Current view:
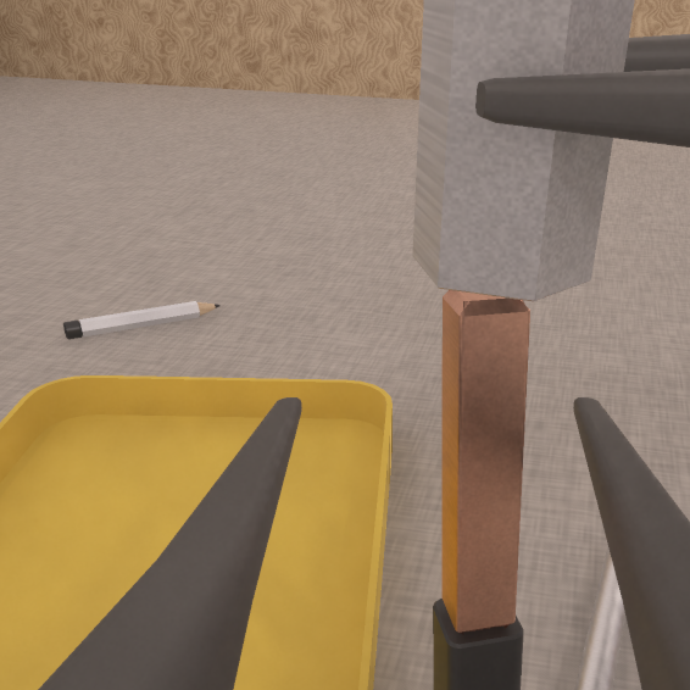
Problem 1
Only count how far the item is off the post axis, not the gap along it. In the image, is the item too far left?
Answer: No

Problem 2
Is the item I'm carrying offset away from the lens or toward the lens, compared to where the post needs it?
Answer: It's offset toward the lens.

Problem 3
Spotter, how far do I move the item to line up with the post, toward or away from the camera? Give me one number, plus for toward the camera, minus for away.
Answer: -5.4 mm

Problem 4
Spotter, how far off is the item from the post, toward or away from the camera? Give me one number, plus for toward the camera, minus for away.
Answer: +5.4 mm

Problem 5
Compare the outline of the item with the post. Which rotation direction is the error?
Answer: Counterclockwise

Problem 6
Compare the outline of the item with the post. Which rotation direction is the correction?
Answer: Clockwise

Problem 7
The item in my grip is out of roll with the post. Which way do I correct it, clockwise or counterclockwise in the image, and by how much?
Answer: Clockwise, by 2°.

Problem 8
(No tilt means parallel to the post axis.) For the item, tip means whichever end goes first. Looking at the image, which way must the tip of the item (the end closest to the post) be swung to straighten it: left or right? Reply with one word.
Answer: right

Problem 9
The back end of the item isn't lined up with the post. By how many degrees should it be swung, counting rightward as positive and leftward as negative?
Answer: -4°

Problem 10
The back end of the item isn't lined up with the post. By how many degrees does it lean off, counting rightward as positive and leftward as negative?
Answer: +4°

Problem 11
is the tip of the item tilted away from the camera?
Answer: yes

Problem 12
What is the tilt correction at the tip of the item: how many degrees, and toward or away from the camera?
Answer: 4° toward the camera

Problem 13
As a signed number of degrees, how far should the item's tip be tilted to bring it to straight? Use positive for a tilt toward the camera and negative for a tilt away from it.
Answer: +4°
